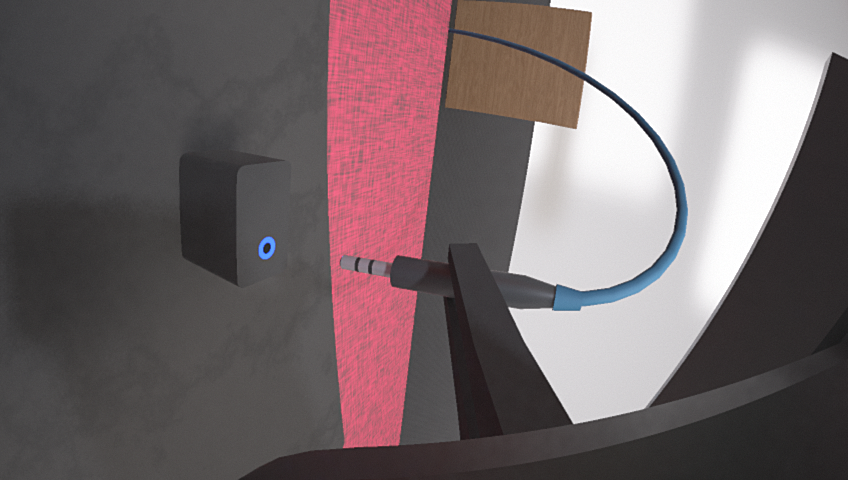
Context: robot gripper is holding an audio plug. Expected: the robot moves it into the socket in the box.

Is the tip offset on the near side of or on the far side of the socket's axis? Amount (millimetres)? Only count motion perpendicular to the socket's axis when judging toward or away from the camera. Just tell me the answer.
22.7 mm to the near side

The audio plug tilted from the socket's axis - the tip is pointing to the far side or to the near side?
near side

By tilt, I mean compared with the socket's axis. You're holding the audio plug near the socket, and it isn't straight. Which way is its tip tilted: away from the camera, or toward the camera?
toward

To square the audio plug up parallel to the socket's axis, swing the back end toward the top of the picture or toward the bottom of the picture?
down

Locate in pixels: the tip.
[341, 261]

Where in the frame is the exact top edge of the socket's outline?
[268, 242]

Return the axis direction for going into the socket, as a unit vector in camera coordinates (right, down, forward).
[-0.89, -0.25, 0.39]

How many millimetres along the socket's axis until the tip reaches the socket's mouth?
45.6 mm

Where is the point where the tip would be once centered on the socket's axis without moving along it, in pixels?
[377, 288]

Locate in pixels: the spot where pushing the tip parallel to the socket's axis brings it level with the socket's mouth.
[224, 219]
